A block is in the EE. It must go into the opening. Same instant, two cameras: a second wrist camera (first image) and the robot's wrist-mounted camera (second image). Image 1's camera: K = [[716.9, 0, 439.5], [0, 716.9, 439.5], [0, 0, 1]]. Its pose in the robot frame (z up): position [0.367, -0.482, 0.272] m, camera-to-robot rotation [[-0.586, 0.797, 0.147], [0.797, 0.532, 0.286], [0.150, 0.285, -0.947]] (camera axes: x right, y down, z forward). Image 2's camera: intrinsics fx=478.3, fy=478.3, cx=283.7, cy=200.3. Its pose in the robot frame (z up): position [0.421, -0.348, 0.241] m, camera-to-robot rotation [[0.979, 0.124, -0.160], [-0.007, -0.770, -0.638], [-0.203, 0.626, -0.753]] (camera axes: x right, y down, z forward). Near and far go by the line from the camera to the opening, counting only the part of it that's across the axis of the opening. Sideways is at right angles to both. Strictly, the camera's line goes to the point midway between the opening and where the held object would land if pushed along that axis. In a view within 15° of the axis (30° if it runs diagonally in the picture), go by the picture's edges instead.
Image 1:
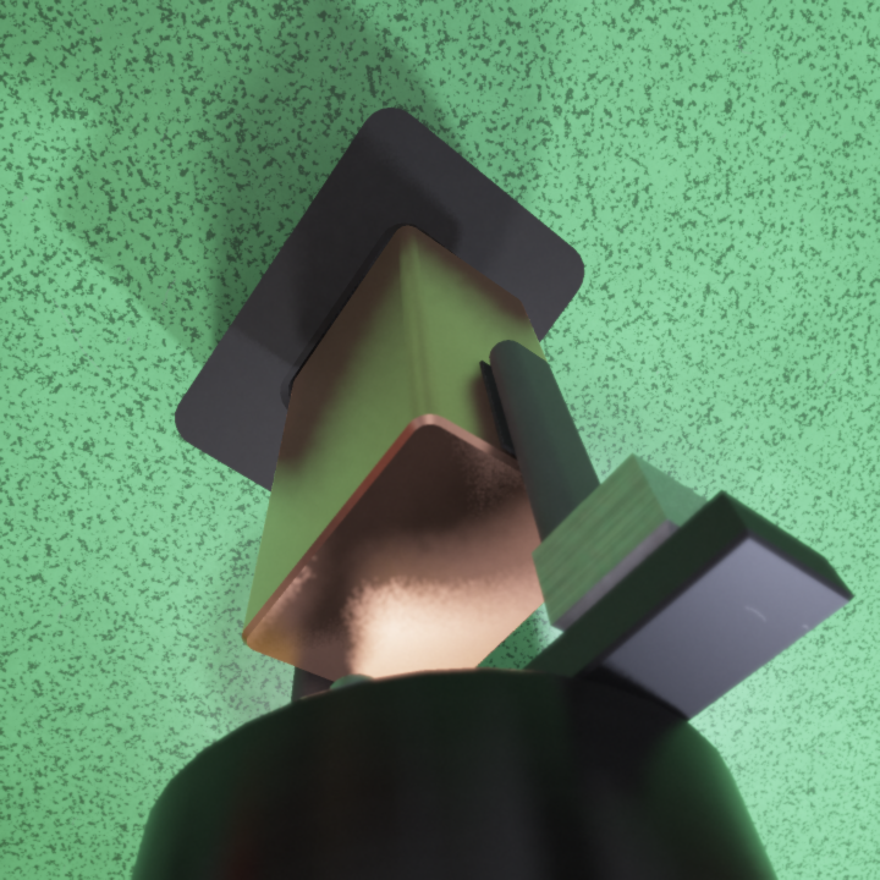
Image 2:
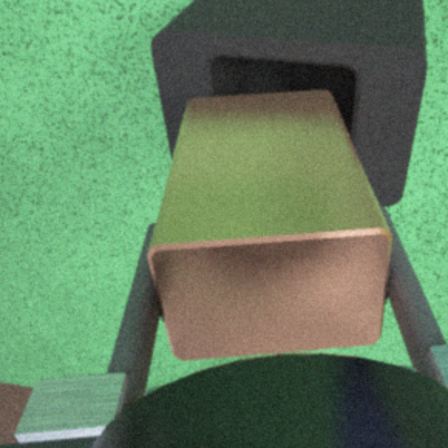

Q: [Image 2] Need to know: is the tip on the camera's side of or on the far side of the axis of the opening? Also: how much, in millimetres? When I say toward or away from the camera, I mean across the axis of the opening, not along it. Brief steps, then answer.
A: Tip at (262, 140), opening at (280, 113)
Gap along the axis ≈ 16.2 mm
Pushed straight in, it lands at (271, 119)
Its miss has a component of 9.5 px away from the camera
Scale that way ≈ 2.08 px/mm
Offset = 9.5 / 2.08 = 4.6 mm
Answer: 4.6 mm to the far side
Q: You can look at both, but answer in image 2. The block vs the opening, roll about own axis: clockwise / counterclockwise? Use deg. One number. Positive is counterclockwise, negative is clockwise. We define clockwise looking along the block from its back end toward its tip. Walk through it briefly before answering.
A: Across its tip, its midline runs from (195, 144) to (329, 135)
Matched to the opening, that would run from (194, 142) to (329, 138)
So it's rolled about 2° counterclockwise
Answer: +2
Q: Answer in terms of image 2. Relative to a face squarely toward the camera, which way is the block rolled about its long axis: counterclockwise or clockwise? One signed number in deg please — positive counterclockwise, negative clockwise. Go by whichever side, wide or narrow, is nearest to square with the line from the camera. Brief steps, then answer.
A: Across its tip, its midline runs from (195, 144) to (329, 135)
Square to the camera, that would run from (195, 145) to (329, 135)
So it's rolled about 0°
Answer: 0
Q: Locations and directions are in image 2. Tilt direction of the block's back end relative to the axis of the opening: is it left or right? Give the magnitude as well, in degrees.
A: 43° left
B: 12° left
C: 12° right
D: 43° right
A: C
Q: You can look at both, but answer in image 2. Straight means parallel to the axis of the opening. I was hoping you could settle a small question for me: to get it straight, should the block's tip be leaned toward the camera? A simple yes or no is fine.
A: Yes
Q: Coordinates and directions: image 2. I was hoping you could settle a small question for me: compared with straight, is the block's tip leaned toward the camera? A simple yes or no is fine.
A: No
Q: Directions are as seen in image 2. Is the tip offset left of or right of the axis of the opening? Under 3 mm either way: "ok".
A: ok
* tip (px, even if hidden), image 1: (406, 347)
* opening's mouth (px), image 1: (401, 355)
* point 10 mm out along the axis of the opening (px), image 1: (405, 362)
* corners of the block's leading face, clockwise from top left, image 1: (405, 224), (523, 305), (406, 448), (293, 386)
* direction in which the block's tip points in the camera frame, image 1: [-0.07, -0.55, 0.83]
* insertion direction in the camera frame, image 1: [-0.15, -0.28, 0.95]
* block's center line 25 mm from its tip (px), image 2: (264, 172)
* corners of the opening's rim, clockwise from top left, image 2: (206, 57), (357, 69), (348, 163), (217, 149)
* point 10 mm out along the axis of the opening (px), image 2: (275, 125)
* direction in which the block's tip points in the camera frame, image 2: [-0.07, -0.55, 0.83]
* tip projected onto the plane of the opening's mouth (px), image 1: (400, 337)
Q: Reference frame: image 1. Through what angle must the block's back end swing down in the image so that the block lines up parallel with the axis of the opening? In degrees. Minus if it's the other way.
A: -17
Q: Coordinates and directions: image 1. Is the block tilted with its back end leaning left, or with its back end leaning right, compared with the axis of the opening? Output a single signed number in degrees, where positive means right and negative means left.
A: -4
